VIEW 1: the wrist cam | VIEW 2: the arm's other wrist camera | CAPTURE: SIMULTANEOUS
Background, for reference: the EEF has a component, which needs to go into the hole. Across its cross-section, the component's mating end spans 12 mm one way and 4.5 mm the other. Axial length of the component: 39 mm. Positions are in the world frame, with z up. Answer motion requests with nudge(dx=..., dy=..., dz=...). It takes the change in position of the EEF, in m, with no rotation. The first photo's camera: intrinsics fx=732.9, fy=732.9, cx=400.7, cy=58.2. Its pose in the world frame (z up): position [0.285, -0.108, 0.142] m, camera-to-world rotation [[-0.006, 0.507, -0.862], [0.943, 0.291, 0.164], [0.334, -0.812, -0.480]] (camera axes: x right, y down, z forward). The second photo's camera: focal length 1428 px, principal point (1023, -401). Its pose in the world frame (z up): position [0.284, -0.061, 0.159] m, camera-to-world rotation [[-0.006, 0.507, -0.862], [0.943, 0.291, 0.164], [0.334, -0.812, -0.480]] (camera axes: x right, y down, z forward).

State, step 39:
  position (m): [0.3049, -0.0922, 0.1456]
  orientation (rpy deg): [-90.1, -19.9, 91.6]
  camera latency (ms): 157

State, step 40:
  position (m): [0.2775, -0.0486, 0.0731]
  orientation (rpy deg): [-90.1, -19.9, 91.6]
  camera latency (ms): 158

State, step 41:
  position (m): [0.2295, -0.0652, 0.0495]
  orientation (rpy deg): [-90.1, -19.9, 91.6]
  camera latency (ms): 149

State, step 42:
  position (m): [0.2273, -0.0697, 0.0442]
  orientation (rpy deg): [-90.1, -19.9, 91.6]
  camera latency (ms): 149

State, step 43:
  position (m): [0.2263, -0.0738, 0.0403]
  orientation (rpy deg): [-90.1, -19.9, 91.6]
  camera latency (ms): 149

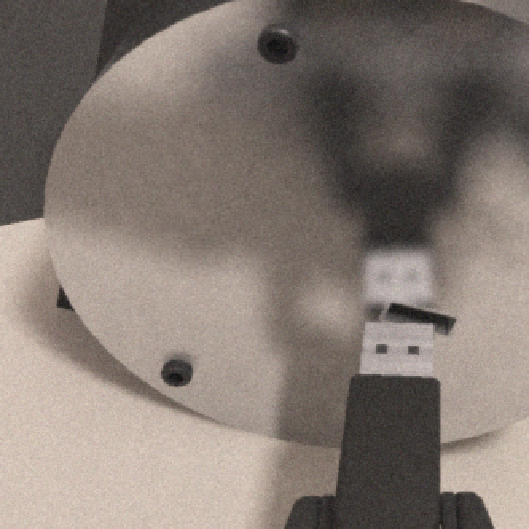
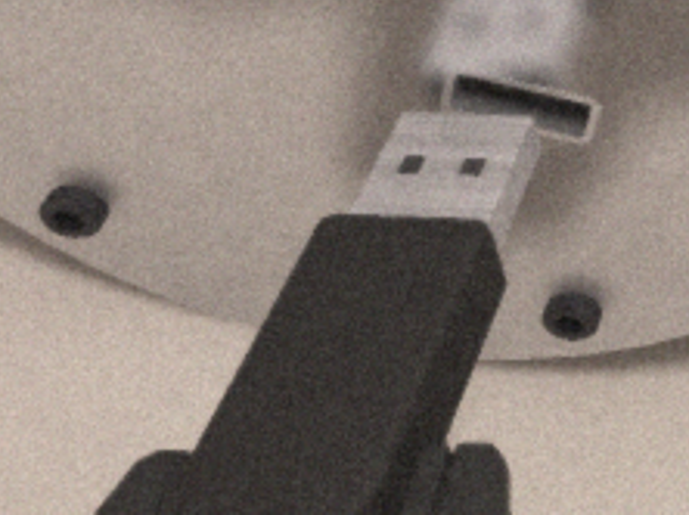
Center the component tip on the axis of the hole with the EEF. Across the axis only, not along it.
nudge(dx=0.0000, dy=0.0033, dz=0.0015)
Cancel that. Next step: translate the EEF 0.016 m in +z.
nudge(dx=0.0000, dy=0.0000, dz=0.0160)
